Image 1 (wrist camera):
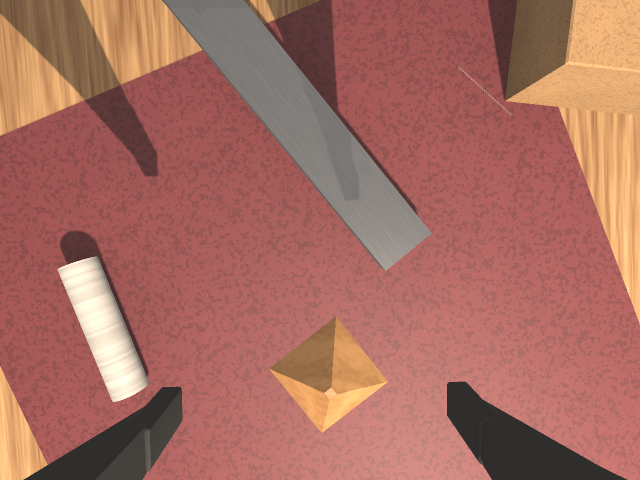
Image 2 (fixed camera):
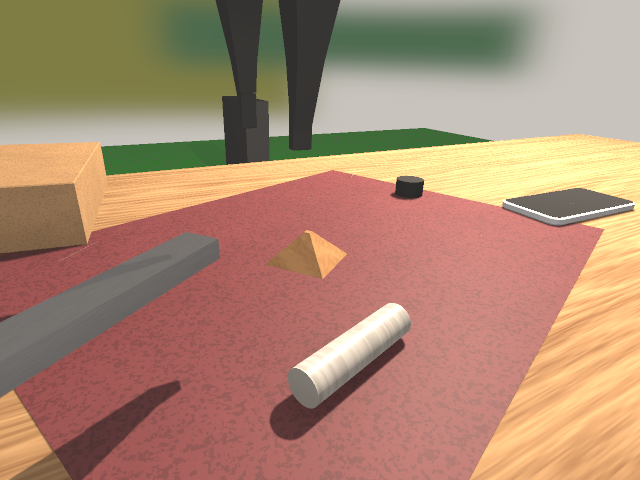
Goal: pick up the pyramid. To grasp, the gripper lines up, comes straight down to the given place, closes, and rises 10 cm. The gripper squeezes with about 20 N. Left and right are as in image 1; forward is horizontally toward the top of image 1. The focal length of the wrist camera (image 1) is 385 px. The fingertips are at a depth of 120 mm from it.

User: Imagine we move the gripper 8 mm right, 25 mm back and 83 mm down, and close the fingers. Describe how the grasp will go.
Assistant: It slips out of the fingers as they lift.

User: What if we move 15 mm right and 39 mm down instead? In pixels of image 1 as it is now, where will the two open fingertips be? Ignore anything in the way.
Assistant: [251, 358] and [449, 354]

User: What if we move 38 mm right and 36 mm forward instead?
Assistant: [306, 286] and [571, 282]

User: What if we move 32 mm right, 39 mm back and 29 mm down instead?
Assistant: [292, 464] and [501, 460]

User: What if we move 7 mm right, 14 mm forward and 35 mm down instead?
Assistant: [228, 327] and [433, 323]

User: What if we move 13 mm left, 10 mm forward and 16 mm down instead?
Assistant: [159, 354] and [394, 350]

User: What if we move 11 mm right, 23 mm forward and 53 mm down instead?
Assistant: [247, 296] and [431, 294]

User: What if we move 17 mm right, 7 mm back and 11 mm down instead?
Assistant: [243, 409] and [483, 404]

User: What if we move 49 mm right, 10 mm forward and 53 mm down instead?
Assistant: [332, 323] and [513, 321]
